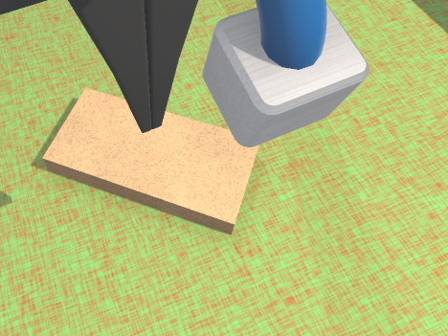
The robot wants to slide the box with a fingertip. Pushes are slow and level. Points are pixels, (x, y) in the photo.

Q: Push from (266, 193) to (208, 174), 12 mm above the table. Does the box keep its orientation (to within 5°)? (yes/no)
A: yes
